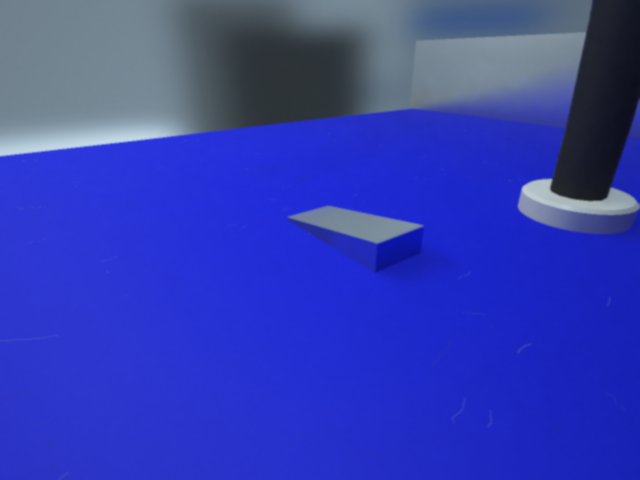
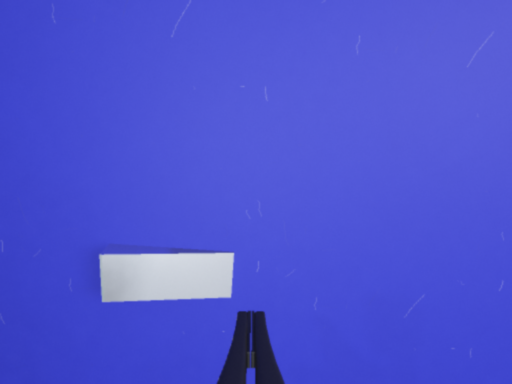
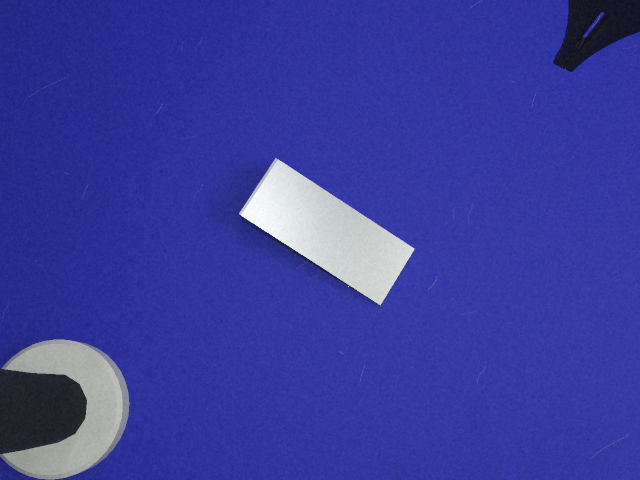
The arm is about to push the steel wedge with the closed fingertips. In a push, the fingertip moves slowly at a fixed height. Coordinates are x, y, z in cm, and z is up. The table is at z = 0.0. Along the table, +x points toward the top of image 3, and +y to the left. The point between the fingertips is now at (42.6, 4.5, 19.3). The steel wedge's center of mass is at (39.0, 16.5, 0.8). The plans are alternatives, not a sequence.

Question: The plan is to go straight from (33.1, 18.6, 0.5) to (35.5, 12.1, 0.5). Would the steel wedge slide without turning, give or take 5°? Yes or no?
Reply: No

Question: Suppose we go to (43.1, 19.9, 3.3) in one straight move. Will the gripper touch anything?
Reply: No

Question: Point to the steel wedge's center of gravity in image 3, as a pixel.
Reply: (310, 222)

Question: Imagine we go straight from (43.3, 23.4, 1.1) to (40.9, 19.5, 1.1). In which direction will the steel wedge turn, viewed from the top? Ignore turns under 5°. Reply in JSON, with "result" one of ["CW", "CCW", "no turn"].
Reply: {"result": "no turn"}

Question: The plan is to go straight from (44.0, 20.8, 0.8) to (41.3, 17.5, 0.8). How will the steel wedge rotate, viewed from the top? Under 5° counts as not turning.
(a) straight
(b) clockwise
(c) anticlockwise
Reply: b

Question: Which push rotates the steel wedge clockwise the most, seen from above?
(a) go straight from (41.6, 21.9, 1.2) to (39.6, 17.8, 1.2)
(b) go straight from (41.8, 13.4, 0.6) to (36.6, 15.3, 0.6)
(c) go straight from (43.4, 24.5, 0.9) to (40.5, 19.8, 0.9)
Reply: (b)

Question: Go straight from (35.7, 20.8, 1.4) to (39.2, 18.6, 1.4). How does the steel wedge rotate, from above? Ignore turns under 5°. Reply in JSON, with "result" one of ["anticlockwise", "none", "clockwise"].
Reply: {"result": "clockwise"}

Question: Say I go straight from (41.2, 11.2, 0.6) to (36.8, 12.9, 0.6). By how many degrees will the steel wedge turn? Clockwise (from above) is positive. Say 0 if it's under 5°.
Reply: 22

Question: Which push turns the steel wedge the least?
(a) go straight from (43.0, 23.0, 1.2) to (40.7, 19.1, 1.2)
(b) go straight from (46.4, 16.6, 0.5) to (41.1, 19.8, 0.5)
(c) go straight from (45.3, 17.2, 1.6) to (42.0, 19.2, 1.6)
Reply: (a)

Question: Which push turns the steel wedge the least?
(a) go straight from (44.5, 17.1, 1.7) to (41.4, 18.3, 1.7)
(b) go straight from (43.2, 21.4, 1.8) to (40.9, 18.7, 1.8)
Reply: (b)
